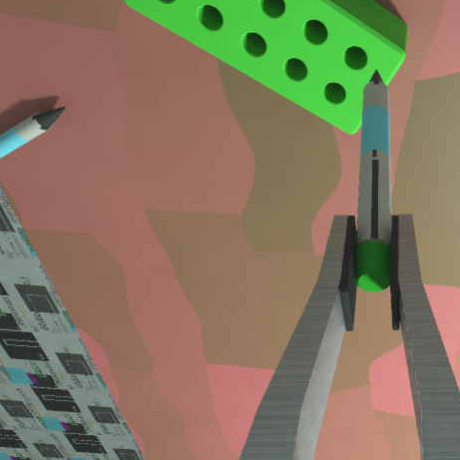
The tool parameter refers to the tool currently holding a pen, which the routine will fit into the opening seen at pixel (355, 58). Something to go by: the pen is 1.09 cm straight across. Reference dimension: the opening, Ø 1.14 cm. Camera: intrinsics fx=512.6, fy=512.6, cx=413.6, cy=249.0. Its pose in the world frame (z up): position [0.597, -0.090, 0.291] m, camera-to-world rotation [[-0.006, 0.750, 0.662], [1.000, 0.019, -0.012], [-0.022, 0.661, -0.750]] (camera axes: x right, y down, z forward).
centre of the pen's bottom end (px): (376, 70)
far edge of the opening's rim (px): (352, 69)
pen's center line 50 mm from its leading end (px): (375, 135)
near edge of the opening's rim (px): (357, 46)
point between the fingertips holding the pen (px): (375, 236)
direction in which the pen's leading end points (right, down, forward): [-0.04, -0.73, 0.68]
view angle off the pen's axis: 28 deg
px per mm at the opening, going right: 2.1
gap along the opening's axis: 26 mm
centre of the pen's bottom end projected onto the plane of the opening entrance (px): (380, 49)

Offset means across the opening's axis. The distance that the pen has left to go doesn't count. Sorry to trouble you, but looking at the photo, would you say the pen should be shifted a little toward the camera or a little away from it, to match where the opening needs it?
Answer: away

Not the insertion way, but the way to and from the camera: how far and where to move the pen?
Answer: 8 mm farther from the camera

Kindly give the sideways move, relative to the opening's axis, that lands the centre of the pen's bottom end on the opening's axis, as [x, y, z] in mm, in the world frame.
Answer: [4.6, -12.6, 0.0]

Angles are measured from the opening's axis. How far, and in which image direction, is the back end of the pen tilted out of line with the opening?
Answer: 5° to the right

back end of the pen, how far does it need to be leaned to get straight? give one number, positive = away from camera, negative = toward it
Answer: -5°

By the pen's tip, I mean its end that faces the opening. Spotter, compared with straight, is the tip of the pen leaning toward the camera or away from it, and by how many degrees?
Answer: Toward the camera, 5°

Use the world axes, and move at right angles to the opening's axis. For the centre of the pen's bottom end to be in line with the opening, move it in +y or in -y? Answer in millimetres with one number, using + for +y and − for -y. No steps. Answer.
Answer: -13

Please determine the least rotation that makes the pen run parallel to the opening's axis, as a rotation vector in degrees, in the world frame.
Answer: [4, -6, 0]
